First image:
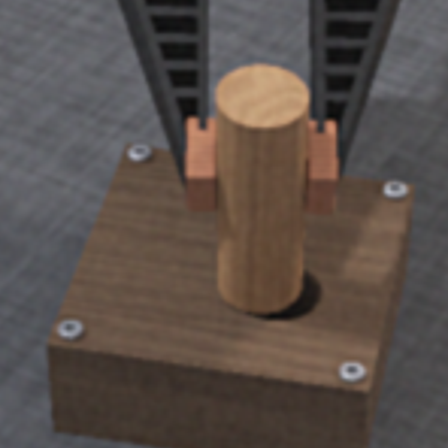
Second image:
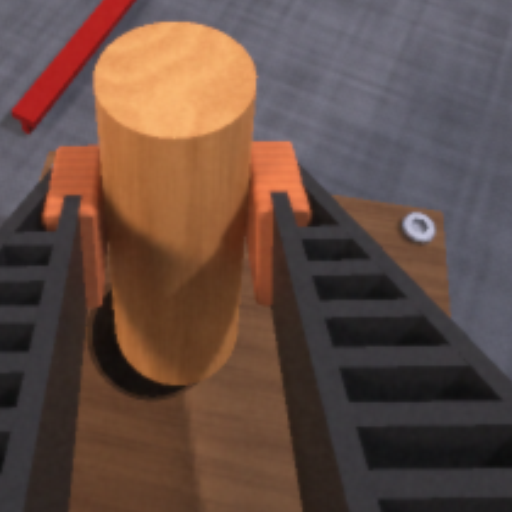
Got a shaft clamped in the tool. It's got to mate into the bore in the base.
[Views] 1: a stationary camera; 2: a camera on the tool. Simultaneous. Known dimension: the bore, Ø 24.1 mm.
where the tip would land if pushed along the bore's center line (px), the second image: (176, 329)
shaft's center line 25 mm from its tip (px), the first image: (260, 217)
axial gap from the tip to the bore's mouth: 3 mm
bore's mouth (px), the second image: (152, 328)

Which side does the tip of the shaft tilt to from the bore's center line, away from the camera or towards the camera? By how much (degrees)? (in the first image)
6.4° away
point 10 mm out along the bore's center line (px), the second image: (150, 306)
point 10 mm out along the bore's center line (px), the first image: (277, 263)
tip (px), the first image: (259, 282)
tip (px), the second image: (176, 322)
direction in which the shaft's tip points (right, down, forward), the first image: [-0.05, 0.58, 0.82]
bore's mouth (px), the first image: (276, 291)
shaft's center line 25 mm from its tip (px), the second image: (175, 246)

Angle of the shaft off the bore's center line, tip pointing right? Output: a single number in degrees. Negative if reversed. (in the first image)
0.6
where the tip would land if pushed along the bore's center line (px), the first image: (259, 290)

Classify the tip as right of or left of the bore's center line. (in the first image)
left
